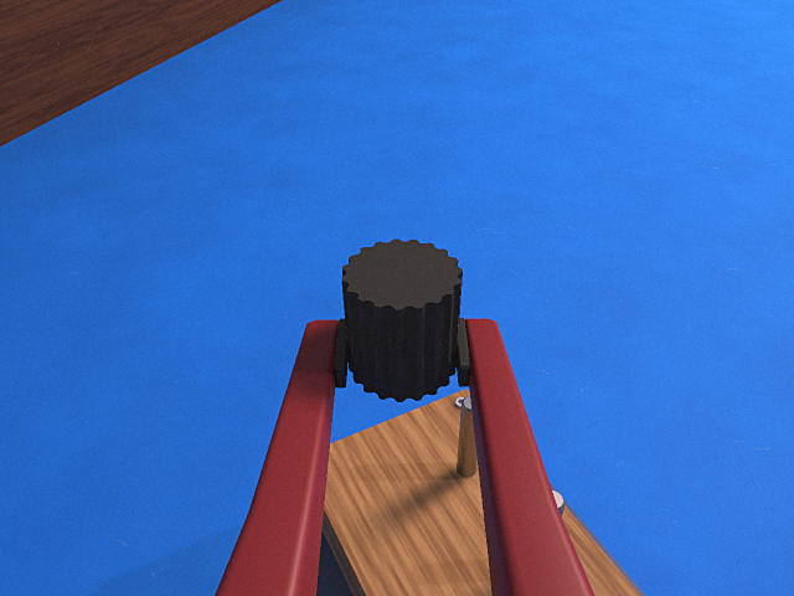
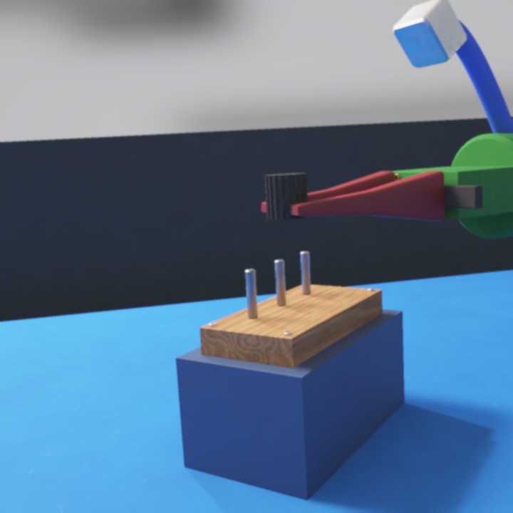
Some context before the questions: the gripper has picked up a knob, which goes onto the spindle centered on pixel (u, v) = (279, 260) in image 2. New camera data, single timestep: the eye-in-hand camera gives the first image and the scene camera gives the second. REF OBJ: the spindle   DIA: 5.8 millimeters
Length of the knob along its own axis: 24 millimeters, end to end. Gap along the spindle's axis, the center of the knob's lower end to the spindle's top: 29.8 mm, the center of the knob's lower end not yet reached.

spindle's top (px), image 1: (552, 499)
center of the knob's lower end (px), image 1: (402, 362)
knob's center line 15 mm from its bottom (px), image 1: (402, 307)
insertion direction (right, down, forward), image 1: [0.01, 0.79, 0.61]
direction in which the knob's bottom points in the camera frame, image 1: [0.01, 0.79, 0.61]
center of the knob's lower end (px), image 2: (287, 217)
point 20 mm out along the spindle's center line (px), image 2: (277, 228)
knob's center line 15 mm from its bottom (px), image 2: (286, 190)
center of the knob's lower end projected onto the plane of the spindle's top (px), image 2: (290, 270)
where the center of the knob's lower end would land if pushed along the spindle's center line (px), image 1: (403, 451)

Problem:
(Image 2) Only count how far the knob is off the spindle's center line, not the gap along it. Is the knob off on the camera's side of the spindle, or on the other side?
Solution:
the camera's side

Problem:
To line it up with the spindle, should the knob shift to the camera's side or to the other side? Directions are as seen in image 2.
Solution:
the other side

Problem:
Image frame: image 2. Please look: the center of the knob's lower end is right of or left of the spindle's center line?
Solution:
right

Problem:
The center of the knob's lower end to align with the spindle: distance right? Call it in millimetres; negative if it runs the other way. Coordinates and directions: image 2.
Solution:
-6.2

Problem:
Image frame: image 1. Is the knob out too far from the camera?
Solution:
Yes

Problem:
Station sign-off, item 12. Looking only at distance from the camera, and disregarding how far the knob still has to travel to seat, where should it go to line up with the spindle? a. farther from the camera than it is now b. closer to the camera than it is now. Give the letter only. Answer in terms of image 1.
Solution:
b
